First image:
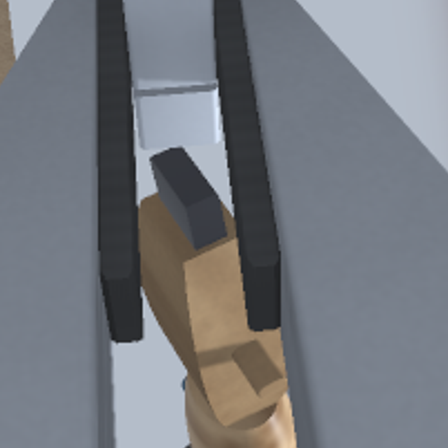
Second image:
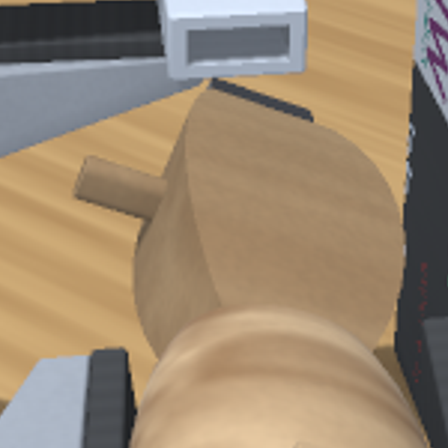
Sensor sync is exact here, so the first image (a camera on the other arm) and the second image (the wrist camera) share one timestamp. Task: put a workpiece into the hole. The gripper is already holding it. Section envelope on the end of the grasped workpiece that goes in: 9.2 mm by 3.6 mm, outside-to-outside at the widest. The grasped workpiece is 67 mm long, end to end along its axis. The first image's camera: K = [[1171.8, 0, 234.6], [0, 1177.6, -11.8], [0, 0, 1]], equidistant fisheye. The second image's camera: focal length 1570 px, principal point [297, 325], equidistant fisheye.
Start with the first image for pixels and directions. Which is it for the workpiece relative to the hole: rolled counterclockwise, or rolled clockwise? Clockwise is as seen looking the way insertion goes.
clockwise
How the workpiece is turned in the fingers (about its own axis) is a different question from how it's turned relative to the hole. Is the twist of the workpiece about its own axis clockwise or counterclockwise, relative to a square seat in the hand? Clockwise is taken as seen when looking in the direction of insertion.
clockwise
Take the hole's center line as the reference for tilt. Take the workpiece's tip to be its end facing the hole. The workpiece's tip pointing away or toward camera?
away
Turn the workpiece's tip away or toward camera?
toward
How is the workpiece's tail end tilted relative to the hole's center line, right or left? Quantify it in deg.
6.0° right
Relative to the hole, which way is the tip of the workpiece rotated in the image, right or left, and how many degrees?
Left, 6.0 degrees
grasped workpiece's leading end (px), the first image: [182, 174]
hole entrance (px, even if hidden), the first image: [176, 100]
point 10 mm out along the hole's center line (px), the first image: [181, 170]
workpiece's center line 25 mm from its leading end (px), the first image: [218, 327]
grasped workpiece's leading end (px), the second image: [253, 110]
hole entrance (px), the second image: [238, 45]
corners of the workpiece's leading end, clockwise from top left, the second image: [213, 77], [308, 109], [293, 142], [198, 110]
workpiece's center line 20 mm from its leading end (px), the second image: [265, 235]
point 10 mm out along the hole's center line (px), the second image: [252, 106]
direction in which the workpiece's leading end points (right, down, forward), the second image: [-0.07, -0.59, 0.81]
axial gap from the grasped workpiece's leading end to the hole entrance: 10.7 mm
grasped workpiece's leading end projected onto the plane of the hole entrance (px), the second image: [239, 45]
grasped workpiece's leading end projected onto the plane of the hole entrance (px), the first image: [176, 99]
